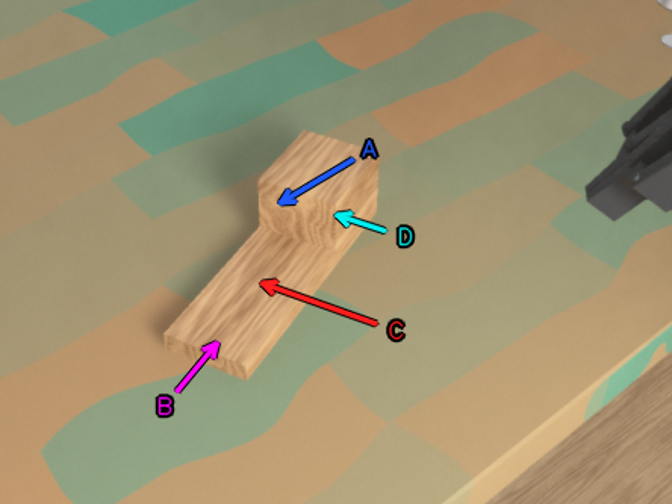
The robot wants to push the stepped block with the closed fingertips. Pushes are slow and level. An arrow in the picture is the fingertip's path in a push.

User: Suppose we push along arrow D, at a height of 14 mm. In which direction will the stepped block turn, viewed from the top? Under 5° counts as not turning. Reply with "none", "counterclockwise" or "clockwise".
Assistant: counterclockwise
